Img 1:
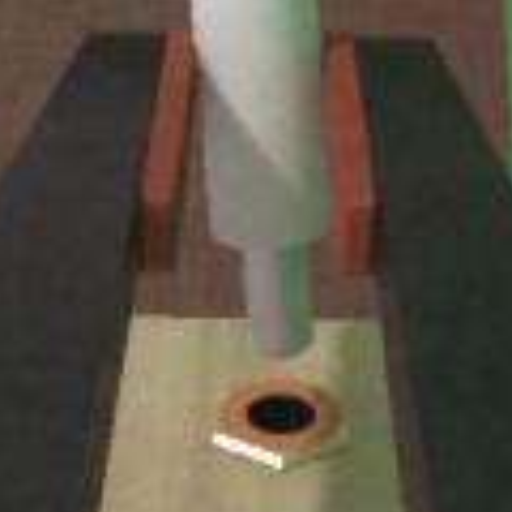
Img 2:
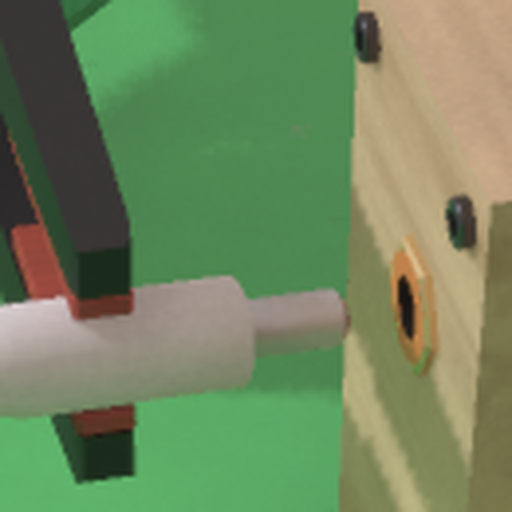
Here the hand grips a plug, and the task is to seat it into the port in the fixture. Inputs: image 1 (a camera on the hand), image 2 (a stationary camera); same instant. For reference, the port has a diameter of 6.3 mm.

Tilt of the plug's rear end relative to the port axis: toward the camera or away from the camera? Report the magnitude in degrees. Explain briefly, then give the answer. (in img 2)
If it were straight, the plug would be seen about 77° from end-on
It's seen about 68° from end-on
Its rear end leans 77 - 68 = 9° toward the camera, so its tip points away from the camera
Final answer: Toward, 9°
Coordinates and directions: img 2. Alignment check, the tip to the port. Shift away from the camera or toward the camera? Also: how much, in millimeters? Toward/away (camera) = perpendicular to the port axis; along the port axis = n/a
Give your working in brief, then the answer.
Img 2: tip at (341, 316), port at (407, 307)
Img 1: tip at (282, 349), port at (280, 414)
Let g be the gap along the axis, d the offset away from img 2's camera, and s the offset downward in img 2
s ≈ 0.0 mm
In img 2 it looks 6.2 mm out along the axis: 0.97 g + 0.25 d = 6.2
In img 1 it looks 5.3 mm out along the axis: 0.83 g - 0.44 d + 0.35 s = 5.3
Solving: g = 6.4 mm, d = 0.0 mm
Final answer: 0.0 mm
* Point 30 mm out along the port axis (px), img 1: (288, 91)
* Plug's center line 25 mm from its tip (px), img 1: (259, 64)
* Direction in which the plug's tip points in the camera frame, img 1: [0.07, 0.98, 0.17]
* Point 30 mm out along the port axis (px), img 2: (97, 350)
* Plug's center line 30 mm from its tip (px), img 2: (41, 358)
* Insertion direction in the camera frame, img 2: [0.97, -0.17, 0.18]
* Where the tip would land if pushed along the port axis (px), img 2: (407, 307)
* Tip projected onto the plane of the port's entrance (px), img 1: (280, 414)
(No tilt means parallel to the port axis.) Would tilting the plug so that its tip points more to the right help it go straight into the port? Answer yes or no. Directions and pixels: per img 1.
no
